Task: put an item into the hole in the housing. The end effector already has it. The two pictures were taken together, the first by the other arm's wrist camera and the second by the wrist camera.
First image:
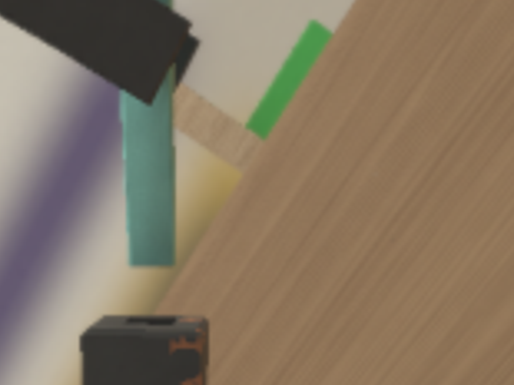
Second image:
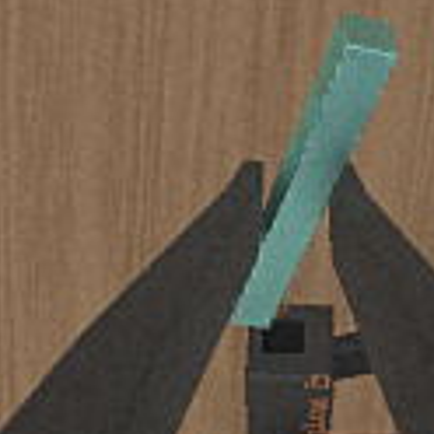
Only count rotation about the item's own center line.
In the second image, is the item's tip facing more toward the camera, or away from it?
away
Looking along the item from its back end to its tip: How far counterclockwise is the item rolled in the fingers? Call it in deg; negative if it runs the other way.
5
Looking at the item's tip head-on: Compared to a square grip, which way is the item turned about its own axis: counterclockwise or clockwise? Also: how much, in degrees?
5 degrees clockwise
